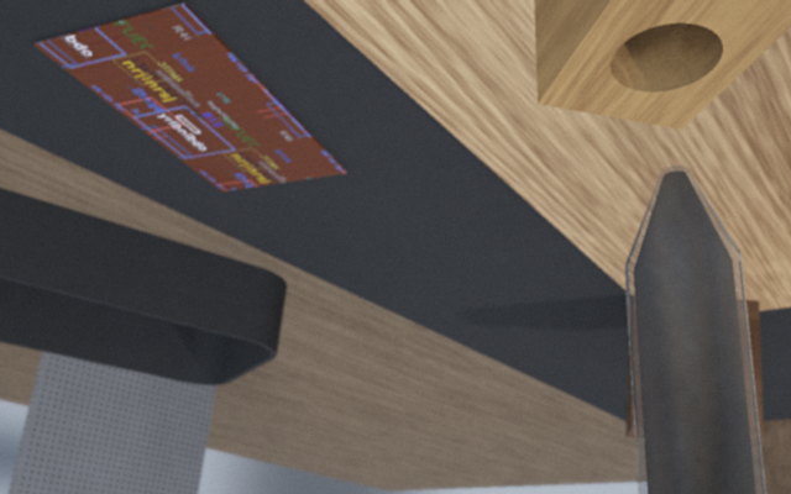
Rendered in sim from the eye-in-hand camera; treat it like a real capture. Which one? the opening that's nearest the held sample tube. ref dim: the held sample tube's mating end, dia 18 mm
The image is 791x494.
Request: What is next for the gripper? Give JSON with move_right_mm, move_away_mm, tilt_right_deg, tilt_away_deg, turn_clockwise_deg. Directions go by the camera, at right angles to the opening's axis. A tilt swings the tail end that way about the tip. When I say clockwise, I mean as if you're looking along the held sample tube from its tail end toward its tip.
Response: {"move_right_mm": 0.1, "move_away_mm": 0.4, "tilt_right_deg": 0, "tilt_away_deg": 0, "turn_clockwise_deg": 0}
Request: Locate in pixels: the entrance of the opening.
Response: (665, 59)
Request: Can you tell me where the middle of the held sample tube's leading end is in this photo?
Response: (674, 172)
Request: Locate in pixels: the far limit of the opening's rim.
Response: (668, 90)
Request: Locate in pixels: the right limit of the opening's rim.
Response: (723, 49)
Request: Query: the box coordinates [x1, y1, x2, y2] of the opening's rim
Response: [610, 23, 722, 91]
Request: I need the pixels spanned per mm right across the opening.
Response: 6.1
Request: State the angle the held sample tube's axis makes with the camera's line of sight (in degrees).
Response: 62
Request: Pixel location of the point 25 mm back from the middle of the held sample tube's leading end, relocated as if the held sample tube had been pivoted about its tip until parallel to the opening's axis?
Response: (686, 315)
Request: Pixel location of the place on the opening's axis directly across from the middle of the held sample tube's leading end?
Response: (675, 173)
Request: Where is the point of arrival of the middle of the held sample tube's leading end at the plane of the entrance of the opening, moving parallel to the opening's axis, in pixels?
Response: (665, 58)
